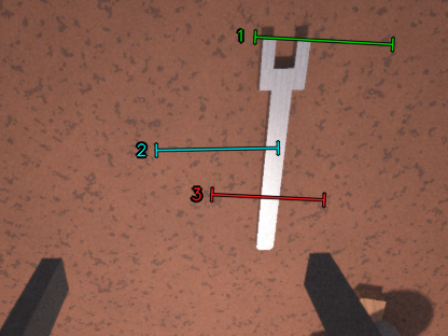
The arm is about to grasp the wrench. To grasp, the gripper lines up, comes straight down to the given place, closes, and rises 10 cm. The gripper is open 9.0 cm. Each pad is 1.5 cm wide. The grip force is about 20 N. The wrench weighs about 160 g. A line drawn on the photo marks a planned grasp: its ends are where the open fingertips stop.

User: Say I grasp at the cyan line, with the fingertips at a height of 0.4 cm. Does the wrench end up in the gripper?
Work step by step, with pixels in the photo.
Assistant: Open fingertips: [156, 150] and [278, 148]
Way in: a finger hits the wrench at [278, 159].
Answer: No
